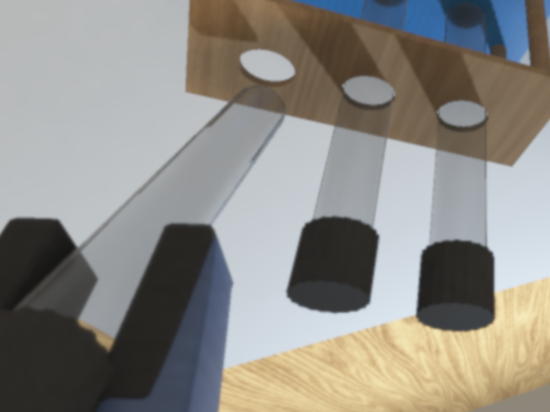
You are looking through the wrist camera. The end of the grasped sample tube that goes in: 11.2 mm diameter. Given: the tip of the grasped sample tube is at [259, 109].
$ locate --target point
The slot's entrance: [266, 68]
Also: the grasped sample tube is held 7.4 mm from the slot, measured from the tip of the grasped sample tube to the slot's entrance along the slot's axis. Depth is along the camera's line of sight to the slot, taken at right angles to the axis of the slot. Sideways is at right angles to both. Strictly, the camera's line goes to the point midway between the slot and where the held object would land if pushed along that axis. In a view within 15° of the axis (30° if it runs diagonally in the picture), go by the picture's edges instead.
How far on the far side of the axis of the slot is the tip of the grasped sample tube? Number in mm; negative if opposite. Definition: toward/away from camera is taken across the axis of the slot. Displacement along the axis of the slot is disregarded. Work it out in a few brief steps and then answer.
Leading end at [259, 109], slot at [266, 68]
Gap along the axis ≈ 7.4 mm
Pushed straight in, it lands at [269, 82]
Its miss has a component of 12.2 px farther from the camera
Scale that way ≈ 2.86 px/mm
Offset = 12.2 / 2.86 = 4.3 mm
Answer: 4.3
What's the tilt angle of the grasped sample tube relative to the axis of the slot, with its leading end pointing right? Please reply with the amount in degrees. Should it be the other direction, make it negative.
9
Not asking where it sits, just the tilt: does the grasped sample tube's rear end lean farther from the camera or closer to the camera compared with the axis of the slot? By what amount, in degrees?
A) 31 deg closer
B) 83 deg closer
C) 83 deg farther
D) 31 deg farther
A
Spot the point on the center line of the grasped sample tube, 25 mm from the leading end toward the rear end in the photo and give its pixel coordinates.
[212, 164]
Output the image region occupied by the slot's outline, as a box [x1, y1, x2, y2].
[237, 49, 294, 86]
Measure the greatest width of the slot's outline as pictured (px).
58
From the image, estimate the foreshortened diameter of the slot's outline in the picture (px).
35
